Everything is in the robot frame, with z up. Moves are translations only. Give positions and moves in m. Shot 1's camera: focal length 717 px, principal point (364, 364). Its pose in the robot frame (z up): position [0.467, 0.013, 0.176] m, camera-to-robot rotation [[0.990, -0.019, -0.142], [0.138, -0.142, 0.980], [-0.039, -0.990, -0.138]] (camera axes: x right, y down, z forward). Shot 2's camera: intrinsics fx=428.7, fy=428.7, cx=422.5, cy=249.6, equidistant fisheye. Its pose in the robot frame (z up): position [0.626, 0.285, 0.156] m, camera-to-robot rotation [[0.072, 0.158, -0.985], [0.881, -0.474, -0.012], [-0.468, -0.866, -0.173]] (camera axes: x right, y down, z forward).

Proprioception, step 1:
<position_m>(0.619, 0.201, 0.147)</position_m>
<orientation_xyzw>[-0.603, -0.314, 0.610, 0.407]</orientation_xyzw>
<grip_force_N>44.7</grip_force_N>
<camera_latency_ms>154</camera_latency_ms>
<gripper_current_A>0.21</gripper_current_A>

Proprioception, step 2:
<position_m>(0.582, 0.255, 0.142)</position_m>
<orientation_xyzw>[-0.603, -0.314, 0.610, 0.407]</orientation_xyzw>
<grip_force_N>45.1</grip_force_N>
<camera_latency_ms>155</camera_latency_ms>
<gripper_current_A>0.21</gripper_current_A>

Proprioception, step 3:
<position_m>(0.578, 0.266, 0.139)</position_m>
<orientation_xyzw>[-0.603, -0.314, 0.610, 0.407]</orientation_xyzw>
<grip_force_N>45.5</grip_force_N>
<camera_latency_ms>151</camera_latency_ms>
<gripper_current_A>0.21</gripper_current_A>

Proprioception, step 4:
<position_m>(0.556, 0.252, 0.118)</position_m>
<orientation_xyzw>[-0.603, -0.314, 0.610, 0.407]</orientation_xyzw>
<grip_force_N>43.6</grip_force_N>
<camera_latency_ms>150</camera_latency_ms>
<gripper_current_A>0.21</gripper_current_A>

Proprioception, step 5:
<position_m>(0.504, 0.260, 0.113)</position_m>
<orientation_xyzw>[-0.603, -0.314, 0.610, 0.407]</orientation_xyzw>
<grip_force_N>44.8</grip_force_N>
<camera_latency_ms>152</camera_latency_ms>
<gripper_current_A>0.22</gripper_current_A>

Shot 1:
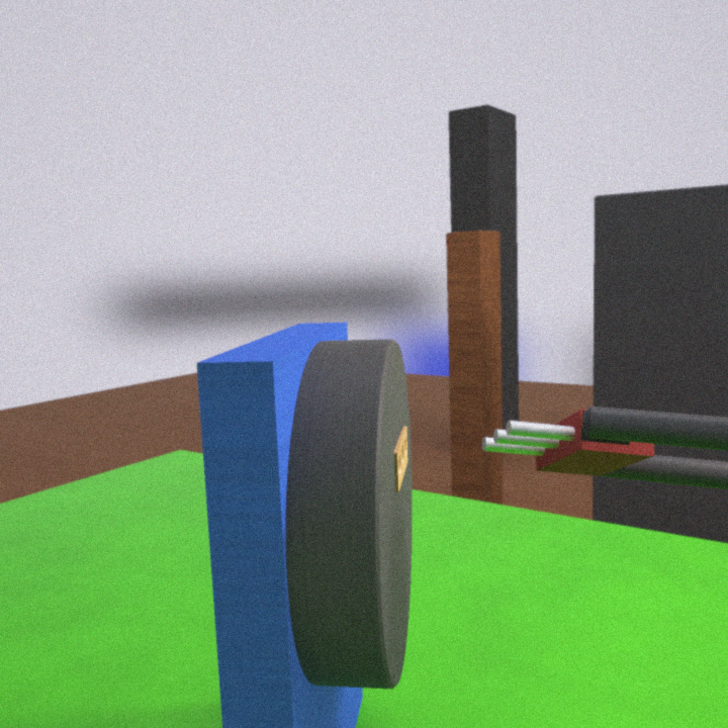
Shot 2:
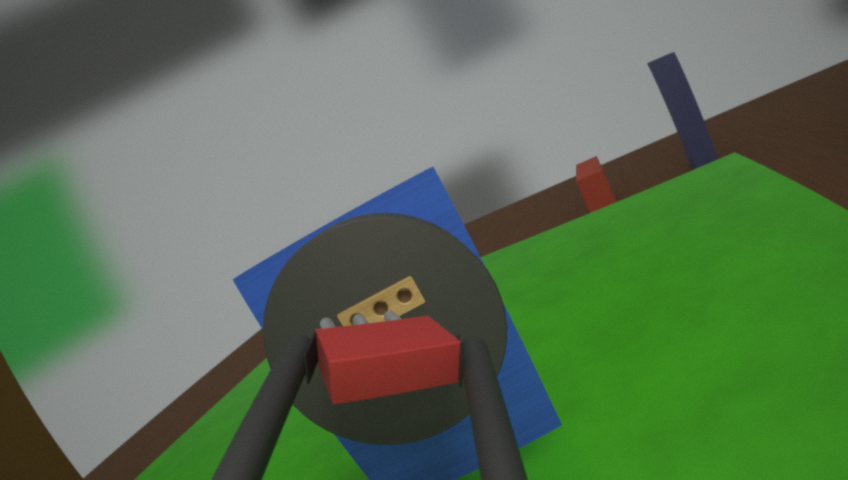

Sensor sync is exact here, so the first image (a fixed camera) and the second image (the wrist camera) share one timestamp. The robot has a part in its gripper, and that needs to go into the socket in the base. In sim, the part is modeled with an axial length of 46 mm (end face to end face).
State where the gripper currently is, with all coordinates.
(0.504, 0.260, 0.113)
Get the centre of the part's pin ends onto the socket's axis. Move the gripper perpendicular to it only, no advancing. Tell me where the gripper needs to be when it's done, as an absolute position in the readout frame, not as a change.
(0.504, 0.264, 0.105)
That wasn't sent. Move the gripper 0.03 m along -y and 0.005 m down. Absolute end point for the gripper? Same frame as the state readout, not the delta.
(0.504, 0.230, 0.108)
